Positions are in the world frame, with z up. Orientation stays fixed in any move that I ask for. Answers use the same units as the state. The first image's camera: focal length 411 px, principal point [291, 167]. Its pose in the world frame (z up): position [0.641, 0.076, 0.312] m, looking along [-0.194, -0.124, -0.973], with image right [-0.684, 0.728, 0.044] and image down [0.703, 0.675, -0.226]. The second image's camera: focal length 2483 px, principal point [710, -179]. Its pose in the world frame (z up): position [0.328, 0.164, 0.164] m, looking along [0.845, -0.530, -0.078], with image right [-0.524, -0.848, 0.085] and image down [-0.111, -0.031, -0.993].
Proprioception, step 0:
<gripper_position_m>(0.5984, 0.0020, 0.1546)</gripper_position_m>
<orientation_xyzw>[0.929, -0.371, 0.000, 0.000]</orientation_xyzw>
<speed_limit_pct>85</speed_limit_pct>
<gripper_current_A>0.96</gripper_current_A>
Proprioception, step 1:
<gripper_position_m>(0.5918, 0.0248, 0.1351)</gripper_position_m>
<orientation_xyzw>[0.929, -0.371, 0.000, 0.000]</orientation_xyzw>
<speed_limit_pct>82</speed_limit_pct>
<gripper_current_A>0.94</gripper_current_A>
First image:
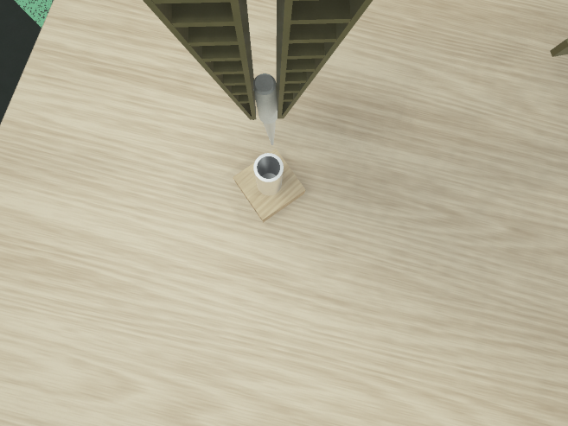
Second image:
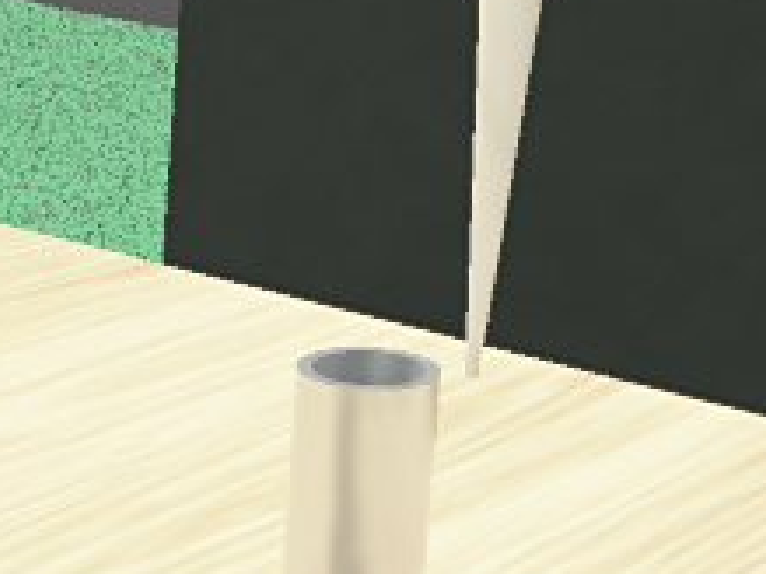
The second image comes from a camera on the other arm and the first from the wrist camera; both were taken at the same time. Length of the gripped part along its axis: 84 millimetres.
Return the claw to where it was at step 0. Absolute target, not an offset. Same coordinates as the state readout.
(0.5984, 0.0020, 0.1546)
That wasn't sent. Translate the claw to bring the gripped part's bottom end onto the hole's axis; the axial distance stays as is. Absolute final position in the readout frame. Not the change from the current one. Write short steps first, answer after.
Now at (0.5918, 0.0248, 0.1351)
Move by (0.0118, 0.0081, 0.0000)
x: 0.5918 + 0.0118 = 0.6036
y: 0.0248 + 0.0081 = 0.0329
z: 0.1351 + 0.0000 = 0.1351
Answer: (0.6036, 0.0329, 0.1351)
